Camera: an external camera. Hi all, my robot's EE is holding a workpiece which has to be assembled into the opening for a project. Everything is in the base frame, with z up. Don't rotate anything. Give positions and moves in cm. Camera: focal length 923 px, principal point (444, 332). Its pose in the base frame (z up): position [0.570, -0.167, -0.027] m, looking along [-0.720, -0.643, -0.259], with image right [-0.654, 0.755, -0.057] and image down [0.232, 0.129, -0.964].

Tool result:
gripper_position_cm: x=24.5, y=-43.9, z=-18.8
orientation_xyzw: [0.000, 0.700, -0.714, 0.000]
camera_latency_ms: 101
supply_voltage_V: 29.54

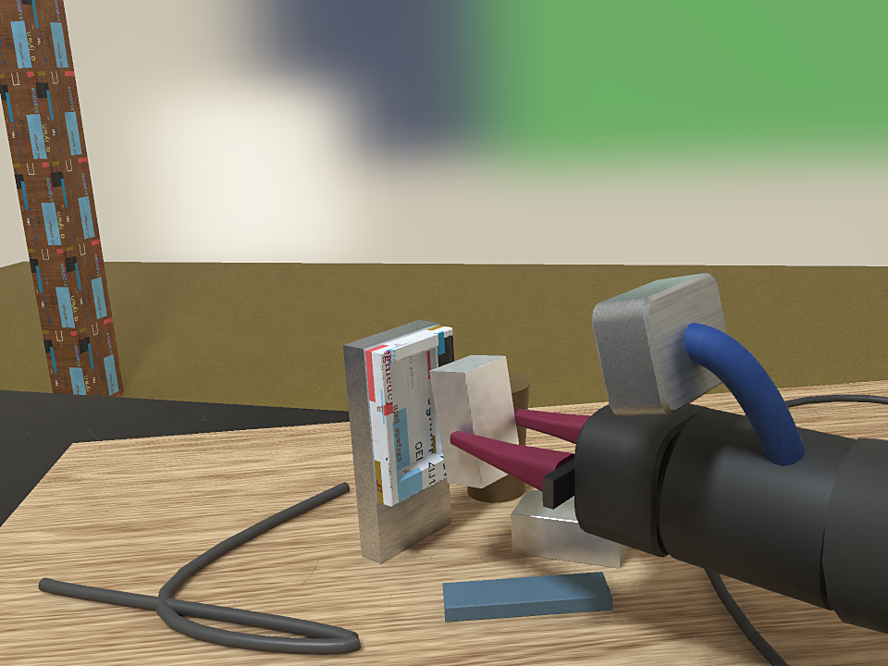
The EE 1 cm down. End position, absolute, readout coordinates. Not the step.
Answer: x=24.5, y=-43.9, z=-19.8

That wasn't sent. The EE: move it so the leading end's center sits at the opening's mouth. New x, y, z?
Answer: x=24.6, y=-46.5, z=-19.0
